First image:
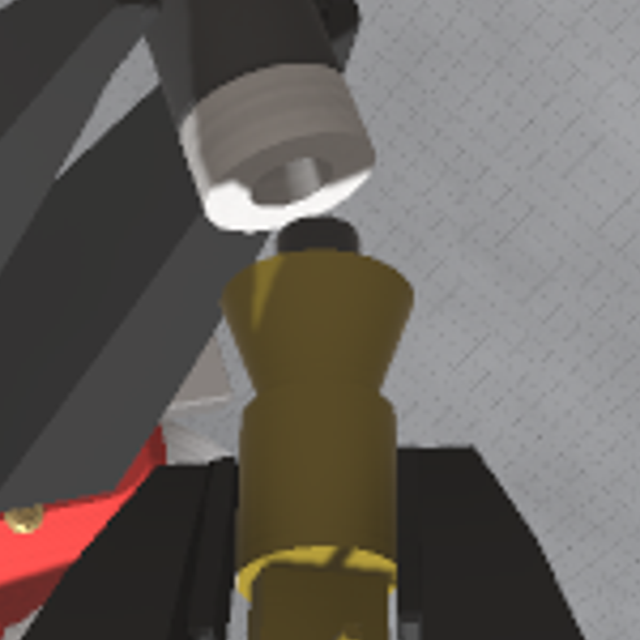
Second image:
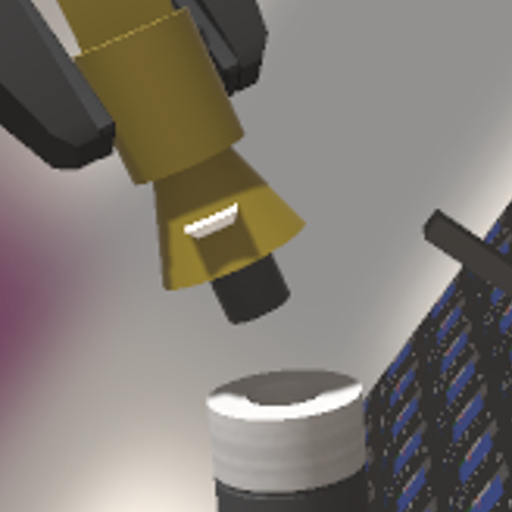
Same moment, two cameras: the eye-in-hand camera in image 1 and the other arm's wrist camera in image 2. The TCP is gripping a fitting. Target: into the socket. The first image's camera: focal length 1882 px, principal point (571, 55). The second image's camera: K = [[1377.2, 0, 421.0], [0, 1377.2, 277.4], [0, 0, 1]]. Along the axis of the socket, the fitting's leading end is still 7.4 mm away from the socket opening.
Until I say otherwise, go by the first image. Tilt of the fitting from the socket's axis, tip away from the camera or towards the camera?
Away
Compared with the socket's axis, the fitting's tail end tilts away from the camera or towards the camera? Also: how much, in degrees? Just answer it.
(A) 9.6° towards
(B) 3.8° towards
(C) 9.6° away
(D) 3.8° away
A
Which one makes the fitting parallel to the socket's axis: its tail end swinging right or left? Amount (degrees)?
17.1° right
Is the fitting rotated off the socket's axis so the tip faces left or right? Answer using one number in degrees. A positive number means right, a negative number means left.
17.1
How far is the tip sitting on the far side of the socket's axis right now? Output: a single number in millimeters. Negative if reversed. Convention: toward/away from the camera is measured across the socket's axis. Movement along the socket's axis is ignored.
-4.2
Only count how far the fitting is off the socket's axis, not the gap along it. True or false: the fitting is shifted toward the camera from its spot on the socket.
True
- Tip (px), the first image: (318, 237)
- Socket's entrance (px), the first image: (291, 183)
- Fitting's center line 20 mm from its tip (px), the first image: (318, 470)
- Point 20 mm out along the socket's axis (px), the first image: (372, 398)
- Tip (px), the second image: (260, 308)
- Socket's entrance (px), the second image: (284, 393)
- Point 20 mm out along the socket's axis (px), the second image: (267, 184)
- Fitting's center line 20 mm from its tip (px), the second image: (169, 117)
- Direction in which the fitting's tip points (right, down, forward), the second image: [0.38, 0.88, 0.26]
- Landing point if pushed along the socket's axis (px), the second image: (266, 382)
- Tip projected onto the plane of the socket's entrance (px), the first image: (288, 159)
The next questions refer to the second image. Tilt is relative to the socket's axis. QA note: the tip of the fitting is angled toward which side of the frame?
Right
